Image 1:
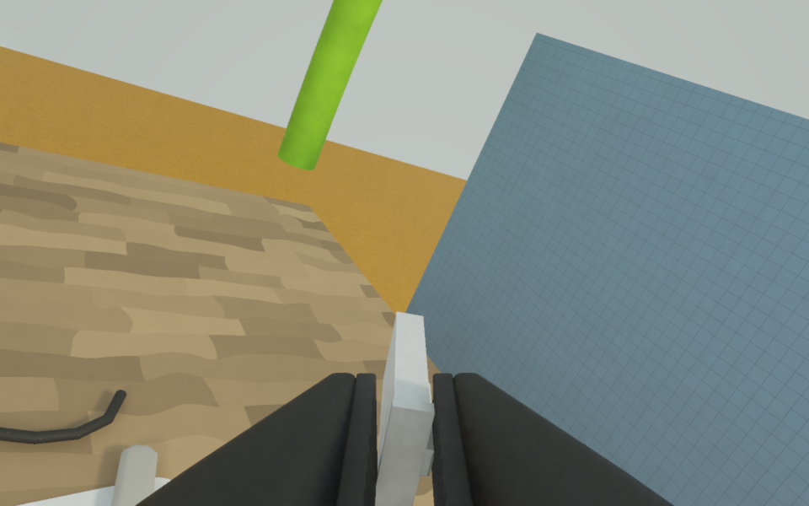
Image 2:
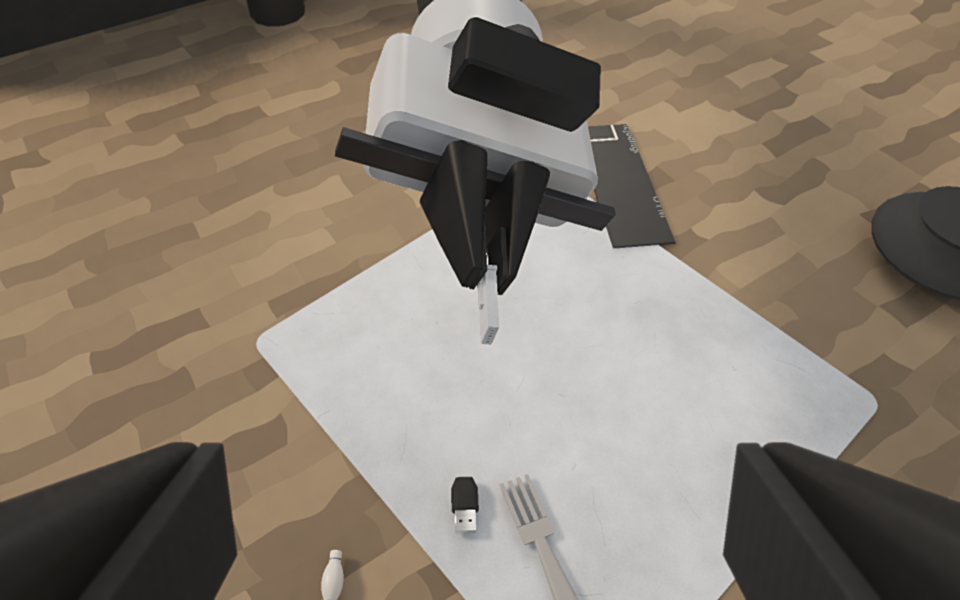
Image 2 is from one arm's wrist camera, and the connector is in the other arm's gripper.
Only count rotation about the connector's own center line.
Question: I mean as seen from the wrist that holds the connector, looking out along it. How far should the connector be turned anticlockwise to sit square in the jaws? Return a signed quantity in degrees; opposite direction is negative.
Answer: 11

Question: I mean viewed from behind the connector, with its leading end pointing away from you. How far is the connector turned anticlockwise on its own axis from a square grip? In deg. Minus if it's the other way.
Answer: -11

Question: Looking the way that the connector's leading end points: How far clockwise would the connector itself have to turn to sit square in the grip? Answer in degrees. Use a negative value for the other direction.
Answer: -11
